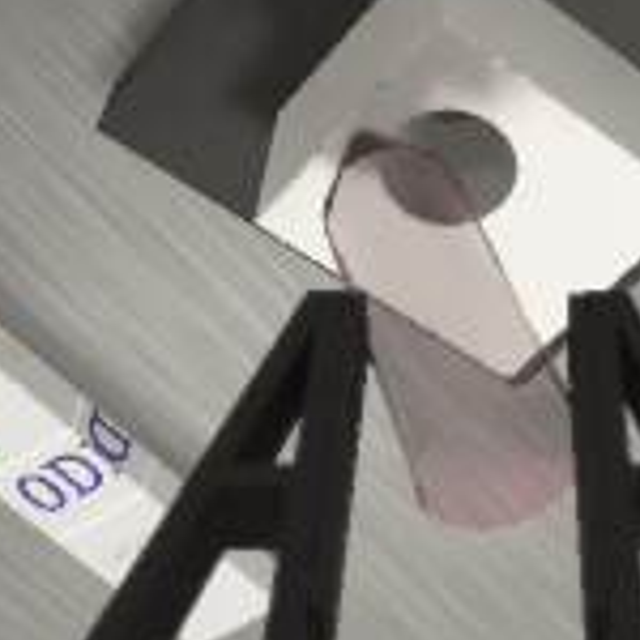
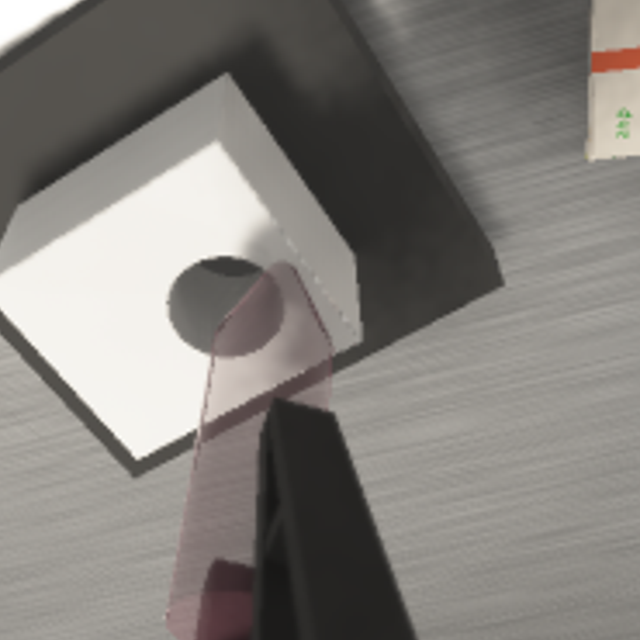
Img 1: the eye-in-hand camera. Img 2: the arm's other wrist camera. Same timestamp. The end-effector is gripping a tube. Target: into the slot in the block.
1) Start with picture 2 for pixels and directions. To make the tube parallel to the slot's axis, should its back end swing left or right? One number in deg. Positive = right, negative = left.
4
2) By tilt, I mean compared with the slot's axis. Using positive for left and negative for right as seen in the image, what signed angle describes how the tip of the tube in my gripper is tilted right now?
-4°
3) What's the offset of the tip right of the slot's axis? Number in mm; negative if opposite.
8.8
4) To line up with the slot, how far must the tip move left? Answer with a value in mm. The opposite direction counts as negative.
8.8
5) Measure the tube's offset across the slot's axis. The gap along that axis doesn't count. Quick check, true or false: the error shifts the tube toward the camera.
True
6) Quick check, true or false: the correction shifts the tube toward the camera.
False
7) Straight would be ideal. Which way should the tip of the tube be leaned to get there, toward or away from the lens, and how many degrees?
Away from the lens, 16°
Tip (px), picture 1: [364, 142]
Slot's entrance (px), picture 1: [448, 169]
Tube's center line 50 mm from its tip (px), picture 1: [468, 384]
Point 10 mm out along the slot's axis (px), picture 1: [447, 210]
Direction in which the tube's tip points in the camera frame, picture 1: [-0.30, -0.51, 0.81]
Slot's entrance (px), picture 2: [225, 308]
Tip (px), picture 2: [282, 271]
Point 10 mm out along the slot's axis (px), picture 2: [222, 341]
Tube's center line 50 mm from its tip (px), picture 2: [248, 543]
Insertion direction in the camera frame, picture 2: [0.00, -0.55, 0.83]
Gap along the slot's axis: 3.0 mm
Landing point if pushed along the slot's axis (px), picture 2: [283, 262]
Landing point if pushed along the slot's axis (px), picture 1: [366, 130]
